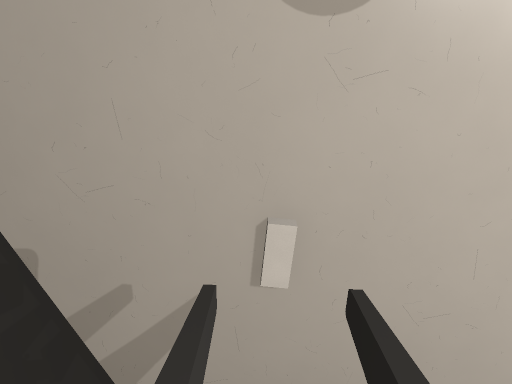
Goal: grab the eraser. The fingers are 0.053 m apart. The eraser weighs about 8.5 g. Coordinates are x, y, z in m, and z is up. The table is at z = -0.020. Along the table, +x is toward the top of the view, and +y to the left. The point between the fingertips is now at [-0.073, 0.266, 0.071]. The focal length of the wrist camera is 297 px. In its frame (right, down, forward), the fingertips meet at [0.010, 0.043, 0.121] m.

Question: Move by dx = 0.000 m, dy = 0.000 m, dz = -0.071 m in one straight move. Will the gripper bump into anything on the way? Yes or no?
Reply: No
